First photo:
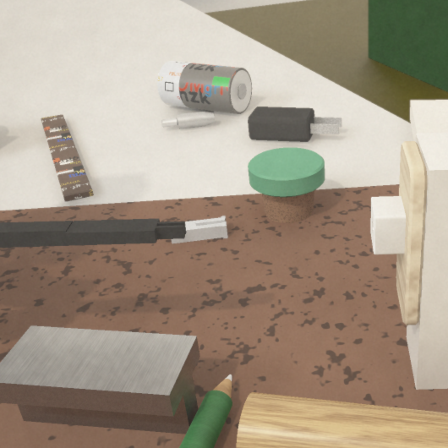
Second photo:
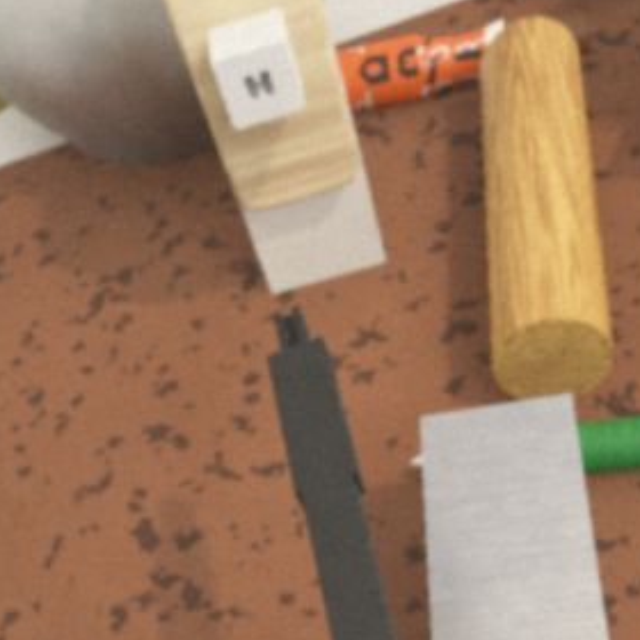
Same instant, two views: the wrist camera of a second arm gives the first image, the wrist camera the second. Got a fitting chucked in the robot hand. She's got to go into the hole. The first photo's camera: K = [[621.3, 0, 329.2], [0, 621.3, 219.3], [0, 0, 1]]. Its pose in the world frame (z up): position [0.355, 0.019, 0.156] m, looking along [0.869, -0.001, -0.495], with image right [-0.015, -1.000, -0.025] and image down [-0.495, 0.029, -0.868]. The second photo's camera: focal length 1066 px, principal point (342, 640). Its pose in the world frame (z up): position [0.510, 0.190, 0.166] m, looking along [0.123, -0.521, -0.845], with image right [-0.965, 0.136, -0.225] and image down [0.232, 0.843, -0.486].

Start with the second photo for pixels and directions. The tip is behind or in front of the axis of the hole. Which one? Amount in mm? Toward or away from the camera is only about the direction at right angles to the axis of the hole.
Behind, 0.5 mm

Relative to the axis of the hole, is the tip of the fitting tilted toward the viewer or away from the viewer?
Away

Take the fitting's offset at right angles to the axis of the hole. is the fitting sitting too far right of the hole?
no

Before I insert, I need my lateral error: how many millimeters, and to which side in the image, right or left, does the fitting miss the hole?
1.2 mm, left

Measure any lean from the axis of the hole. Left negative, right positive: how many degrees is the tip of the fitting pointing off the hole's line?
-2.7°

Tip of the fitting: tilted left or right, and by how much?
Left by 2.7°
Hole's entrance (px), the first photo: (372, 225)
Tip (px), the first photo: (184, 229)
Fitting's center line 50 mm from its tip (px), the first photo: (23, 234)
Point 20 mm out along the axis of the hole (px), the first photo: (309, 227)
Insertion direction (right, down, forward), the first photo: [1.00, -0.03, 0.00]
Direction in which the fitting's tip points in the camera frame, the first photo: [1.00, -0.03, 0.06]
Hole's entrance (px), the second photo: (259, 86)
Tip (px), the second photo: (290, 318)
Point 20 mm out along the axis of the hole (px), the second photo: (270, 154)
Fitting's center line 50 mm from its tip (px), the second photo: (351, 580)
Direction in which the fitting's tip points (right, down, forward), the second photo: [-0.18, -0.81, 0.55]
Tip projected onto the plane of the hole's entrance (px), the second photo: (253, 90)
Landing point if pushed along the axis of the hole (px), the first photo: (372, 224)

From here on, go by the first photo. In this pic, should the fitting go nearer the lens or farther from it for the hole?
Nearer

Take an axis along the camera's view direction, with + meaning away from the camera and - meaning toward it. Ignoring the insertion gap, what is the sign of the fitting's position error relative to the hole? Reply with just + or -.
+
